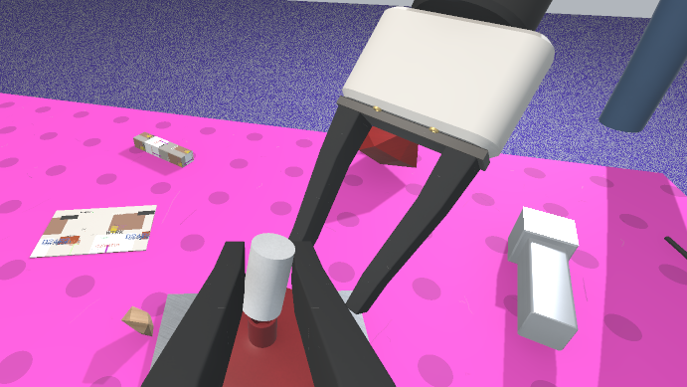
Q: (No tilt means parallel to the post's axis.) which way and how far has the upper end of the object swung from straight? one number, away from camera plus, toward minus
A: +11°
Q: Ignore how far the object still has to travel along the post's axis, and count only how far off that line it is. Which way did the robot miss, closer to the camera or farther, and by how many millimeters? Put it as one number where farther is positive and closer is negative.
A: -1.9 mm
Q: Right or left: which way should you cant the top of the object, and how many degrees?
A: Left, 10 degrees
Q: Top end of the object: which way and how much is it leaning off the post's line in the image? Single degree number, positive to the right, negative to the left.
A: 10°
